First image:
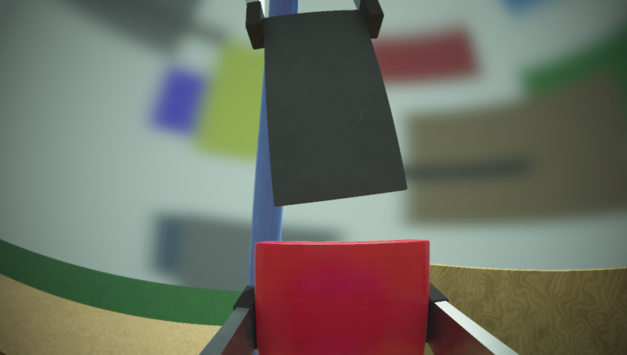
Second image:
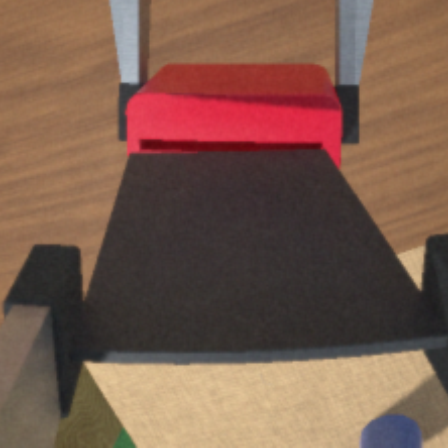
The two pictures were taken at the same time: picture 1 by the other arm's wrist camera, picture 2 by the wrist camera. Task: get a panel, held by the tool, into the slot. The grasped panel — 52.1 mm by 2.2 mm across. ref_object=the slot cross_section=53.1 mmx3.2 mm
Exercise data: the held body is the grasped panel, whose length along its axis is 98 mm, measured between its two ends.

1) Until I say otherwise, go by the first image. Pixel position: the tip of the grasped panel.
(342, 198)
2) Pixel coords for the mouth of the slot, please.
(343, 242)
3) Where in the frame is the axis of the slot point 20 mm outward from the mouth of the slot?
(343, 191)
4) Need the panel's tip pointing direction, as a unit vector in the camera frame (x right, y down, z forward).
[0.12, 0.97, -0.20]
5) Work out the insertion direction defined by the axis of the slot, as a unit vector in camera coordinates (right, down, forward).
[0.00, 0.98, -0.20]
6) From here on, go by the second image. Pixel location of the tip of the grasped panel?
(228, 155)
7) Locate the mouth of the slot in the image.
(230, 147)
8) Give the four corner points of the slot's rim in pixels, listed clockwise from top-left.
(139, 139), (322, 142), (322, 153), (140, 149)
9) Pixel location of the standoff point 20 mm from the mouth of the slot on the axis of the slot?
(225, 168)
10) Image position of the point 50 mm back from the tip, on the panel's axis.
(240, 226)
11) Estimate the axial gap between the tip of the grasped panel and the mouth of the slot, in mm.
16.8 mm
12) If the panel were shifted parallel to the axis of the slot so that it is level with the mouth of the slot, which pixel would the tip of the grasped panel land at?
(232, 138)
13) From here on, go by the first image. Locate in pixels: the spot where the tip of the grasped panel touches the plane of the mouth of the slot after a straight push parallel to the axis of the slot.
(343, 242)
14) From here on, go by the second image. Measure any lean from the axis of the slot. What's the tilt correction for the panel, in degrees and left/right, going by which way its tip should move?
7° right
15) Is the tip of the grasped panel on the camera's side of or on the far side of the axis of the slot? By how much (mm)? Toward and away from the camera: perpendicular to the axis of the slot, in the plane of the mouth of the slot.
camera's side, 2.7 mm
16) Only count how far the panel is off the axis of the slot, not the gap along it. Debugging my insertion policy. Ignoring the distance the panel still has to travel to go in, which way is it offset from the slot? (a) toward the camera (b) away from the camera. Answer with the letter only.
a
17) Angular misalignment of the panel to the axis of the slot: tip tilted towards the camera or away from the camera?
away
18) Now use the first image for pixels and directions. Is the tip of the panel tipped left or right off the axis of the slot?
right
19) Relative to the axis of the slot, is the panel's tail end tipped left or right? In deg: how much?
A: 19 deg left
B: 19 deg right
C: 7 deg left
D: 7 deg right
C
